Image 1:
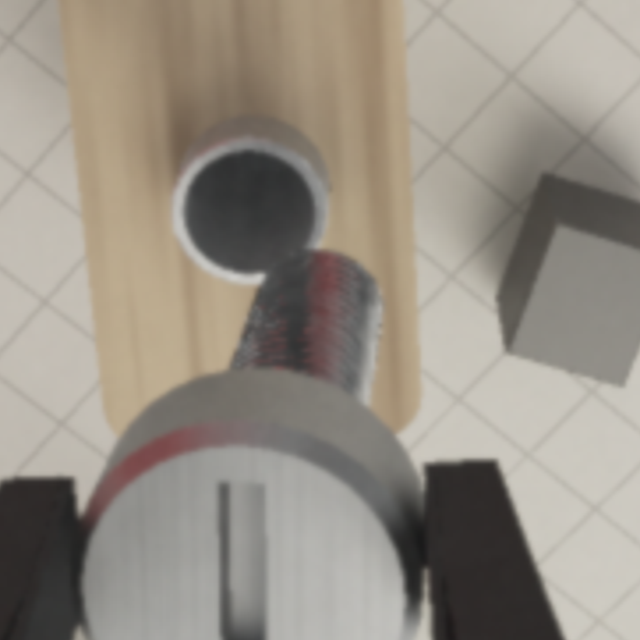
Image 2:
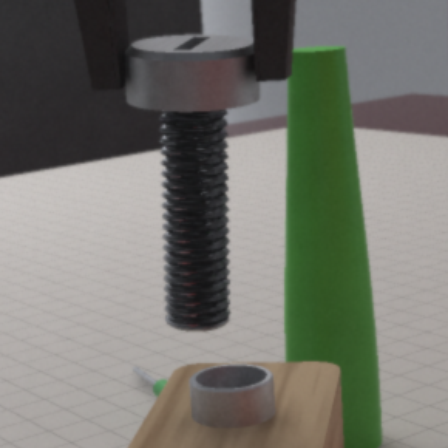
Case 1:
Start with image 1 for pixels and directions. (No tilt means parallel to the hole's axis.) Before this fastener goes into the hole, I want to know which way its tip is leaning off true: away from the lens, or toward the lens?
Away from the lens
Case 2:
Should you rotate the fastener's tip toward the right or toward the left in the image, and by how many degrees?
Toward the left, 4.3°
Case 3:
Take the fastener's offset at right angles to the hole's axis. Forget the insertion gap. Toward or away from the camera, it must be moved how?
Toward the camera
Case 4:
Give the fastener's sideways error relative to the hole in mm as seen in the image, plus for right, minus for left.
+9.9 mm
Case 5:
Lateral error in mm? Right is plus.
9.9 mm
